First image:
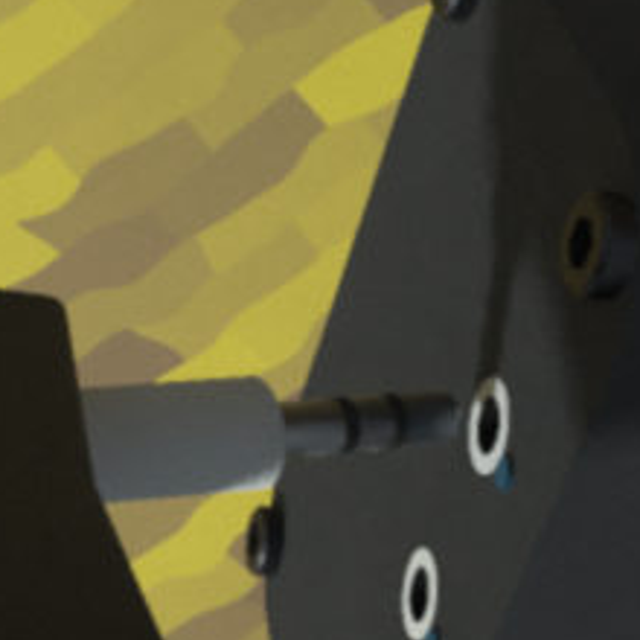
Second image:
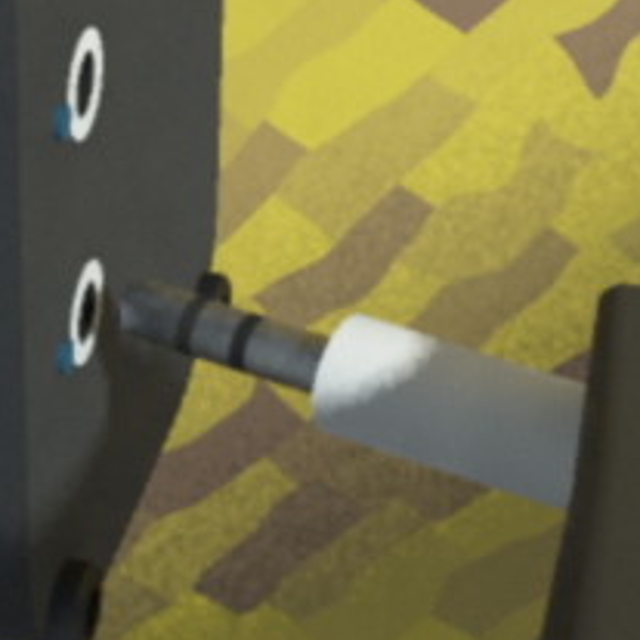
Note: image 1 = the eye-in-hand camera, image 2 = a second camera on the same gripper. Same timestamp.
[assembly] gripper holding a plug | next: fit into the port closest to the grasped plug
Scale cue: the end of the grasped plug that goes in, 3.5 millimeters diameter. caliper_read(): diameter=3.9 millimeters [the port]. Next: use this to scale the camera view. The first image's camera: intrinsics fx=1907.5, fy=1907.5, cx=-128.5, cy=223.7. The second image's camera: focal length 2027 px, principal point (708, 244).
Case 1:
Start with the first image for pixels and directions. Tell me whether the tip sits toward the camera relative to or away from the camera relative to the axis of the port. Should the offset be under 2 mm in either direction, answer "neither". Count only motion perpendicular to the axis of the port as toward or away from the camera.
neither
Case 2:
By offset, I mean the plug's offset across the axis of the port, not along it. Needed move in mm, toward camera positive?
0.9 mm
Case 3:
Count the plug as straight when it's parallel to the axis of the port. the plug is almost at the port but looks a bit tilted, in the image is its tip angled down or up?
its tip is angled up.
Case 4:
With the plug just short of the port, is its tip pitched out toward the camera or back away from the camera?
Back away from the camera
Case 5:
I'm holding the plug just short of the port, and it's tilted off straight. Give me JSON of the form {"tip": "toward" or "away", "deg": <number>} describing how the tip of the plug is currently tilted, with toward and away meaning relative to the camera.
{"tip": "away", "deg": 14}
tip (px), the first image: (450, 416)
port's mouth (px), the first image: (489, 425)
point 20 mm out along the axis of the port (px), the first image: (182, 384)
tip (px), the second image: (128, 304)
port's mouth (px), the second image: (86, 312)
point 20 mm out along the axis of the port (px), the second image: (426, 357)
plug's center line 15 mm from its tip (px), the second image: (357, 377)
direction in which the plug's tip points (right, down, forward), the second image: [-0.94, -0.27, 0.22]
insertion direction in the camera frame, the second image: [-0.99, -0.14, -0.05]
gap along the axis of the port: 2.2 mm
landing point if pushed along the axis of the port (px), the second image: (90, 299)
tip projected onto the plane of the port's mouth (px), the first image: (484, 420)
